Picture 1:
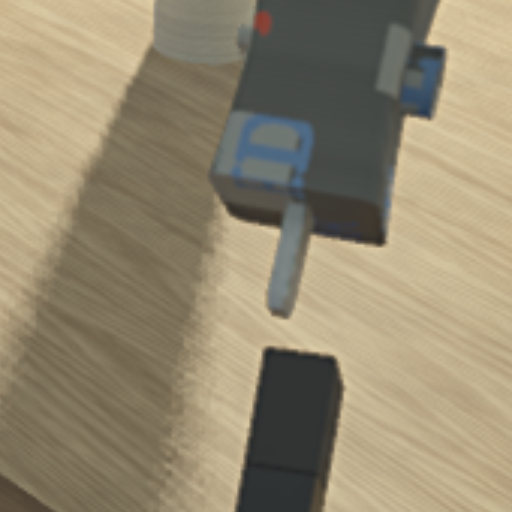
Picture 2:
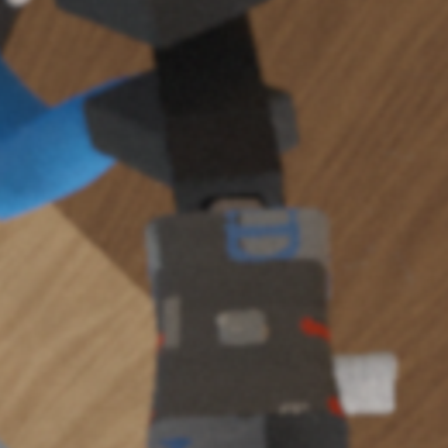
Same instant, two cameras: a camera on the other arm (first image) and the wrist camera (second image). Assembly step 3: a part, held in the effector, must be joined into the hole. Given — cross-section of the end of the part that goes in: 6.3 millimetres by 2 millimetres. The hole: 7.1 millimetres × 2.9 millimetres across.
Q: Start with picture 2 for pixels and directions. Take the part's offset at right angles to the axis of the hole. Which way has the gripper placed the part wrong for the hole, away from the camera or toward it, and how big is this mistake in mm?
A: Toward the camera, 3.4 mm.
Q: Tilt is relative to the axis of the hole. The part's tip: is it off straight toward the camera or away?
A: Toward, by 3°.
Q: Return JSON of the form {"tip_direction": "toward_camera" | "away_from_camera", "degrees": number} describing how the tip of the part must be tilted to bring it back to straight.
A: {"tip_direction": "away_from_camera", "degrees": 3}
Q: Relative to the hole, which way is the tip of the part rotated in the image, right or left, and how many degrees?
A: Right, 5 degrees
